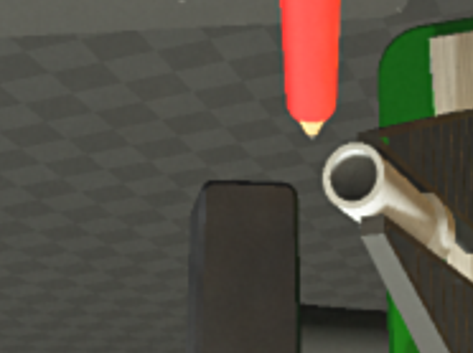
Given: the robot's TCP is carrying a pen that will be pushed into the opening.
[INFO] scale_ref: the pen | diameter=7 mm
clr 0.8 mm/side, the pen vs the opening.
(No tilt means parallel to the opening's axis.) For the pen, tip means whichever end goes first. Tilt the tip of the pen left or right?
Right
